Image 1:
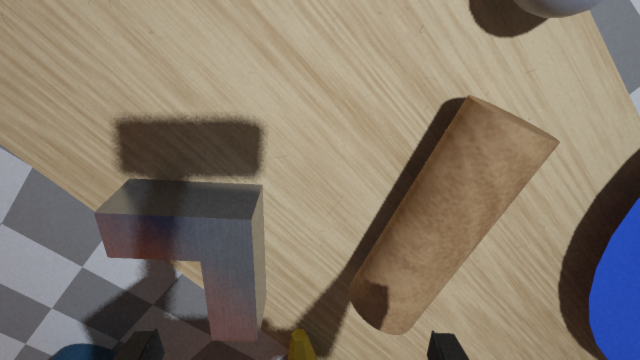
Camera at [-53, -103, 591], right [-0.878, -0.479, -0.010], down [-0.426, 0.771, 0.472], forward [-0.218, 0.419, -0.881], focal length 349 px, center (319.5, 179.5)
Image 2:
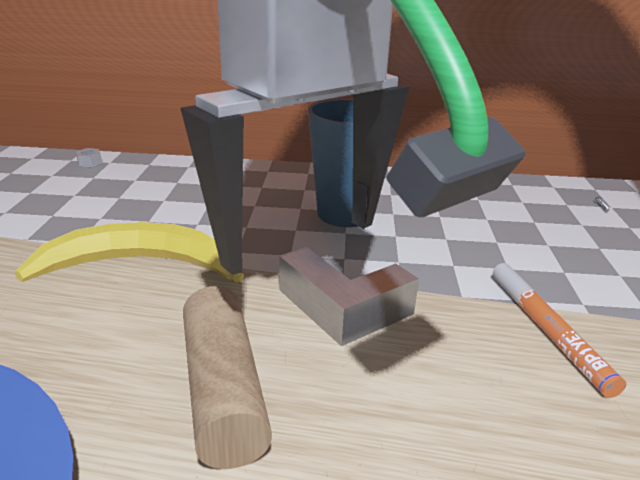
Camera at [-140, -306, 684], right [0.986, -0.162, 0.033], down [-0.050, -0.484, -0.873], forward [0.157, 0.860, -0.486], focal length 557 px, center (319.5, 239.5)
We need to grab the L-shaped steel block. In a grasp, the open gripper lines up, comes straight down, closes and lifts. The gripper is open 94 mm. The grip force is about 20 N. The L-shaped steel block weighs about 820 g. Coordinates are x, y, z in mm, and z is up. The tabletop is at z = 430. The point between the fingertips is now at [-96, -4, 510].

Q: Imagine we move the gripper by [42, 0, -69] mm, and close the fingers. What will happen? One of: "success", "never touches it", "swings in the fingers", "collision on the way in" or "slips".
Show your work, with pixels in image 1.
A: Open fingertips: [135, 192] and [324, 193]
Their height above the table: 11 mm
Way in: a finger hits the L-shaped steel block at [111, 213].
Answer: collision on the way in

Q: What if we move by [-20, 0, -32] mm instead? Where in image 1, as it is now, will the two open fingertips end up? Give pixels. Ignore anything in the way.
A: [234, 292] and [446, 293]

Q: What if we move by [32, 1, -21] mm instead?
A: [101, 267] and [344, 268]
